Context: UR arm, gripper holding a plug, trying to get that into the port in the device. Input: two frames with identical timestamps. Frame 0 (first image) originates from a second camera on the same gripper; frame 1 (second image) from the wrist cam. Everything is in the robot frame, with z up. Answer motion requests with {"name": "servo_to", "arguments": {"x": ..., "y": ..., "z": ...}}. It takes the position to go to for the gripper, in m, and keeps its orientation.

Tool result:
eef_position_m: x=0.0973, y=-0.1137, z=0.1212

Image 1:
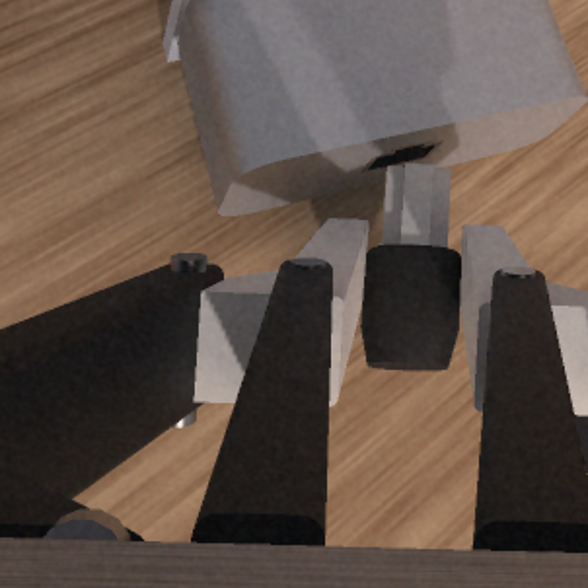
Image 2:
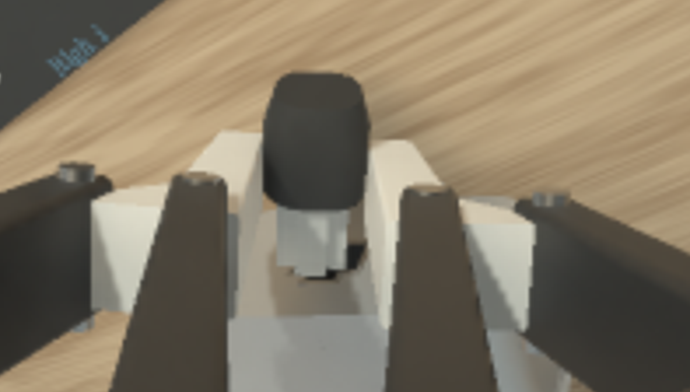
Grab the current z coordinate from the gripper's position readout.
0.1212
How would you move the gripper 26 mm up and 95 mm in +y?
{"name": "servo_to", "arguments": {"x": 0.0973, "y": -0.0187, "z": 0.1472}}
